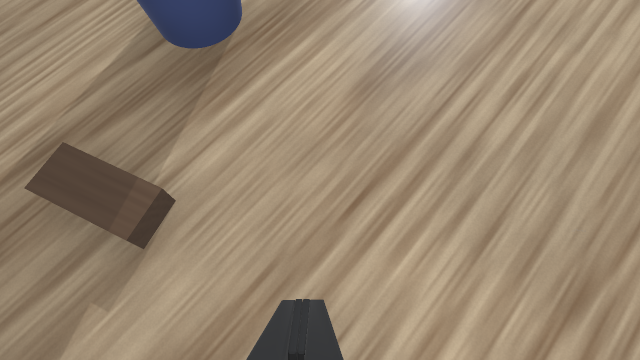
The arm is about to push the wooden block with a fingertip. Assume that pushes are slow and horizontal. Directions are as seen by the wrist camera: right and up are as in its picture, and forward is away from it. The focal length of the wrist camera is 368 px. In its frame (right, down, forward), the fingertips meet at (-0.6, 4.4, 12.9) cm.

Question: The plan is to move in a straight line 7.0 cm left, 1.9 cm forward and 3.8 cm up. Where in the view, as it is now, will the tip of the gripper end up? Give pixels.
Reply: (131, 194)

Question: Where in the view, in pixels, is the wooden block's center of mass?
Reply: (102, 194)

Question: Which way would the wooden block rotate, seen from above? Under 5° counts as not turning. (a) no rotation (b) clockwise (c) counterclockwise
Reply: c

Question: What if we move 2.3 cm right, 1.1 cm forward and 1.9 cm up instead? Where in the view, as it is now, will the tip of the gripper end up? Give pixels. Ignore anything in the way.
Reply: (364, 245)

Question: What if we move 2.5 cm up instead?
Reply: (303, 235)
